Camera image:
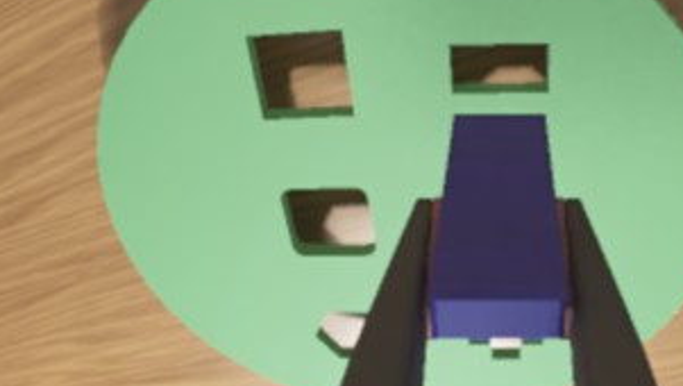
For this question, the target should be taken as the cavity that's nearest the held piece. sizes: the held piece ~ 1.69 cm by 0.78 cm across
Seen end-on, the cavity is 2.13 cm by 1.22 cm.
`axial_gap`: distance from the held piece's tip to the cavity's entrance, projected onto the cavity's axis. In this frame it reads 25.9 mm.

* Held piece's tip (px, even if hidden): [499, 130]
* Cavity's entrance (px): [499, 69]
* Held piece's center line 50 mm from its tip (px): [498, 289]
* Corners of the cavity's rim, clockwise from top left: [448, 44], [550, 42], [549, 92], [451, 94]
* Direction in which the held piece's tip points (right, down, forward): [0.01, -0.54, 0.84]
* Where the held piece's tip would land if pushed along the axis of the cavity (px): [499, 65]
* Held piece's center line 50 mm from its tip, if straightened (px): [499, 330]
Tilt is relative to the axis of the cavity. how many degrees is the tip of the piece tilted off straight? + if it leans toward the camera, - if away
-9°
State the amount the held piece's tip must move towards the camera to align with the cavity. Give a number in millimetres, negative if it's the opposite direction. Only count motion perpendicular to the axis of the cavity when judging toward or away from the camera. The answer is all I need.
-0.9
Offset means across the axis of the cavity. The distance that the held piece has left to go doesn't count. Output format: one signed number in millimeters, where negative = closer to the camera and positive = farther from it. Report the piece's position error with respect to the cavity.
-0.9
